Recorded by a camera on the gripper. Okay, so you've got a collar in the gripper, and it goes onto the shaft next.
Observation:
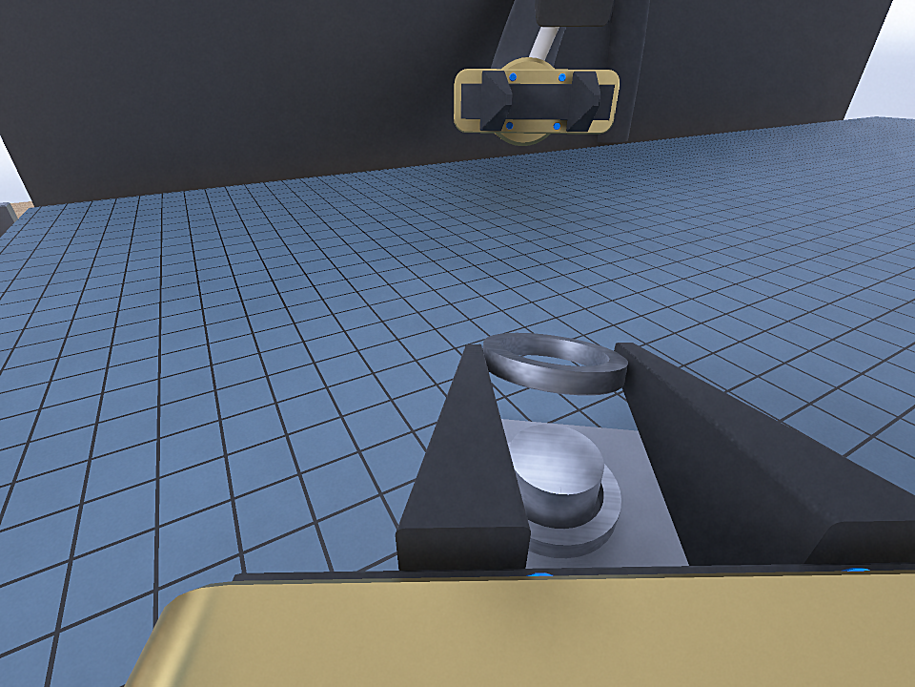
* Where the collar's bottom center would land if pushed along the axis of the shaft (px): (542,424)
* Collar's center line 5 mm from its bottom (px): (553,350)
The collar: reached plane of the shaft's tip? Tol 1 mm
No
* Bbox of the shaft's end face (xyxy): [509, 424, 604, 494]
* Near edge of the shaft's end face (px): (550,492)
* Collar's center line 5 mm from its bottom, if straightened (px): (552,353)
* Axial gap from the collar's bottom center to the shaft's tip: 17.9 mm
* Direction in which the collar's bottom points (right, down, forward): [-0.09, 0.97, 0.23]
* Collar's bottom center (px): (550,370)
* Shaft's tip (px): (555,456)
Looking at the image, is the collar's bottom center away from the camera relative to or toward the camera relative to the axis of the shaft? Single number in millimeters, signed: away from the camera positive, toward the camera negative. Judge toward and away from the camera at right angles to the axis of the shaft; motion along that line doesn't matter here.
10.7
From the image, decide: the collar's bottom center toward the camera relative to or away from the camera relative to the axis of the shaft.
Away
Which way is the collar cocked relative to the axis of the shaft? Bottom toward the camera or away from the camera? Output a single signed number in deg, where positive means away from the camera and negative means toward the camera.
-19
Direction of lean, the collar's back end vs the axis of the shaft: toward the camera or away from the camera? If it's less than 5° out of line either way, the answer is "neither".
Away
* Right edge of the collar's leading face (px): (623,382)
